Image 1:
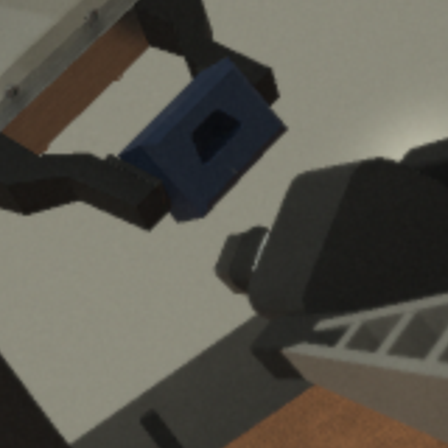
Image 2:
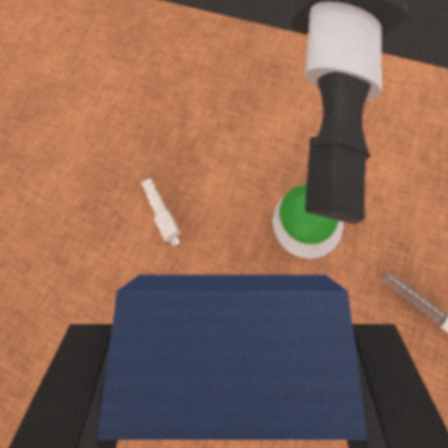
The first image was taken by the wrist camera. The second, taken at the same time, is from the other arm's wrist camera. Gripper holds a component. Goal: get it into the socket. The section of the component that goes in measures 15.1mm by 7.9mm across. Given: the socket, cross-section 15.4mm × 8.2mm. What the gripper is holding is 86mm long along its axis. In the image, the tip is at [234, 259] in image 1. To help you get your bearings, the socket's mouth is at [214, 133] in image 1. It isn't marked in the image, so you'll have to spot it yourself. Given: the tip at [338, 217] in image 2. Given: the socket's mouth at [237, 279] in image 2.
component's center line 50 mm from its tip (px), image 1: [313, 262]
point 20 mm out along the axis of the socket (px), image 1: [250, 118]
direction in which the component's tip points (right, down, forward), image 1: [-0.21, -0.06, 0.98]
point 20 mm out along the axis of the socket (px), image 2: [237, 170]
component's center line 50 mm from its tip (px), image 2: [345, 45]
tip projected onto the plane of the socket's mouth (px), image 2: [347, 289]
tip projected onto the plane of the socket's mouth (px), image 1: [207, 262]
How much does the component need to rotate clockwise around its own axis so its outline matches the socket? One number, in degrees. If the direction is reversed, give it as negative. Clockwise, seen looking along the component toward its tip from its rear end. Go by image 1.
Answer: 23
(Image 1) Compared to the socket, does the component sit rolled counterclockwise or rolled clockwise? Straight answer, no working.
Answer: counterclockwise
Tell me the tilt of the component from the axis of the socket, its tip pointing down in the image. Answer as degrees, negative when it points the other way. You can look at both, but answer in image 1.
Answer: -1
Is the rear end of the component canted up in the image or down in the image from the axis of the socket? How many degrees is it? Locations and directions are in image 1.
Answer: down, 1 degree
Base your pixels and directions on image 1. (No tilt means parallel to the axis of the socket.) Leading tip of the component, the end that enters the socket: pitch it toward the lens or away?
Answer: Toward the lens
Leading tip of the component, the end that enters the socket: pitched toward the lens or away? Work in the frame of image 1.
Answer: Away
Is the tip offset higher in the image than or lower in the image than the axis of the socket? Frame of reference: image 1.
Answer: lower
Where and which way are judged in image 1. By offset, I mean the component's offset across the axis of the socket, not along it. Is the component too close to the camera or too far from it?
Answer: Too close
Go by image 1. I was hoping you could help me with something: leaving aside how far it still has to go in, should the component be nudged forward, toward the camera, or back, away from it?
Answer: back
